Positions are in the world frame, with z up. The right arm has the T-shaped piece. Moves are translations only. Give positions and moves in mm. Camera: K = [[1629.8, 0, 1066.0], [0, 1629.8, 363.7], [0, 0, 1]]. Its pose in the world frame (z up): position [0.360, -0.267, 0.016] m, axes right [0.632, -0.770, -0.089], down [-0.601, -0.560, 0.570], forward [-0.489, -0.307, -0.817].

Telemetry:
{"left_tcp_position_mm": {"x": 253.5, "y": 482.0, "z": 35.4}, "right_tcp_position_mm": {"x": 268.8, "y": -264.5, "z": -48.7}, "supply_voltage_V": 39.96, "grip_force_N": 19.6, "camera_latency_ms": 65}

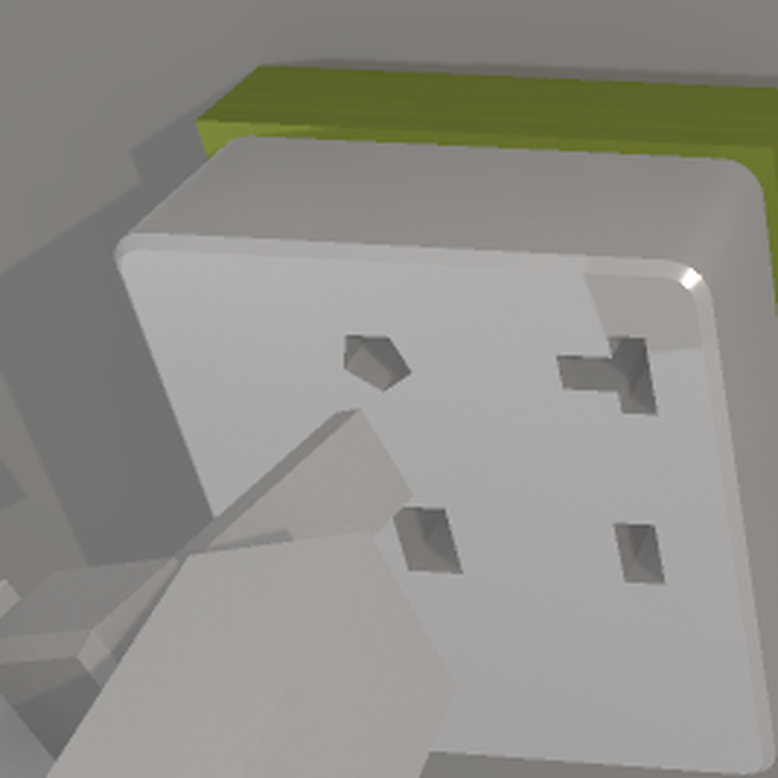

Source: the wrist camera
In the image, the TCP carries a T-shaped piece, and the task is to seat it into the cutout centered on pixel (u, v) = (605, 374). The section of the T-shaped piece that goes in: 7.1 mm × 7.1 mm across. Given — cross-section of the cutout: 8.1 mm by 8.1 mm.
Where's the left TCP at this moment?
{"x": 253.5, "y": 482.0, "z": 35.4}
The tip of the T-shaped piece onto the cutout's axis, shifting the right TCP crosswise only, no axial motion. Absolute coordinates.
{"x": 262.9, "y": -277.5, "z": -48.7}
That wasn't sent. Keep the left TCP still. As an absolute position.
{"x": 253.5, "y": 482.0, "z": 35.4}
